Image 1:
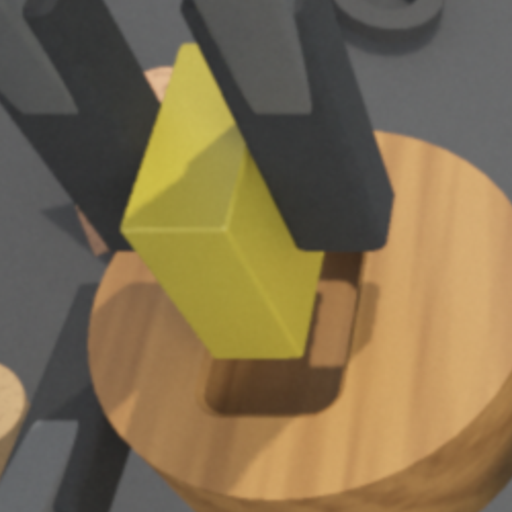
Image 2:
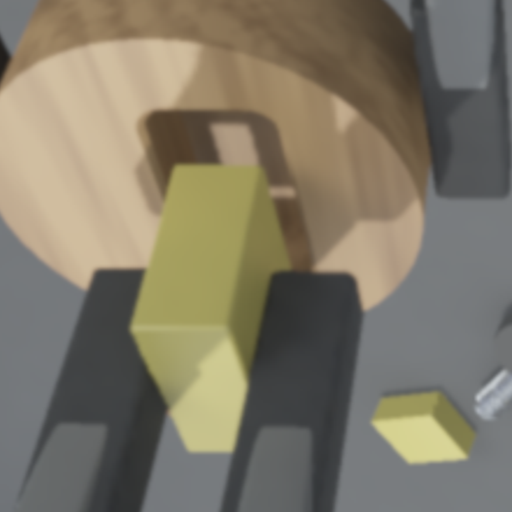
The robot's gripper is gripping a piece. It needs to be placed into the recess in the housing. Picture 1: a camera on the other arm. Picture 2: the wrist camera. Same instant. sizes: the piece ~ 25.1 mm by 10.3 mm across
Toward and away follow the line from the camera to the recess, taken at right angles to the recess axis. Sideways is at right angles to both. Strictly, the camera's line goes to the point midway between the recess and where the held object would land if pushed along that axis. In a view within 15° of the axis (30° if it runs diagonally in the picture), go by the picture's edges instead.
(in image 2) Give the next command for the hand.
Move the piece 2.1 mm towards the camera. Then guide it straight in.
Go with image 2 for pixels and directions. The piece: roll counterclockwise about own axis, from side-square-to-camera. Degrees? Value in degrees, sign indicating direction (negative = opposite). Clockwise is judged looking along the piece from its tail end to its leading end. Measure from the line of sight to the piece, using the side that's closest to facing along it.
19
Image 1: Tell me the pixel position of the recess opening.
[288, 299]
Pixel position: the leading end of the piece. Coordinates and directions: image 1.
[278, 268]
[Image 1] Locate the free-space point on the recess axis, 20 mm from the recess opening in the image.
[231, 191]
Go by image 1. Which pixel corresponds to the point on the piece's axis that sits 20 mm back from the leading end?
[215, 155]
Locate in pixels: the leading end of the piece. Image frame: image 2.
[241, 235]
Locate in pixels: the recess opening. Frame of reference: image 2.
[233, 205]
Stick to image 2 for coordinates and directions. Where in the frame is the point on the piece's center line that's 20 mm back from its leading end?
[212, 367]
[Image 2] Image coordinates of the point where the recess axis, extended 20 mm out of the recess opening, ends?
[200, 335]
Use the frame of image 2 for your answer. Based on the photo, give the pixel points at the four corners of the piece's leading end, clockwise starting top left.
[173, 163], [263, 163], [300, 297], [221, 297]
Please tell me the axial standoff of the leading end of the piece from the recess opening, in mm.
2.6 mm
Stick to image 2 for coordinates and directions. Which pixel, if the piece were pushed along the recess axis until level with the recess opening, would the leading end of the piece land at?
[244, 219]
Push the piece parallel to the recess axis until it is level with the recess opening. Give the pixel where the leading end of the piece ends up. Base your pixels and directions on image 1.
[285, 281]
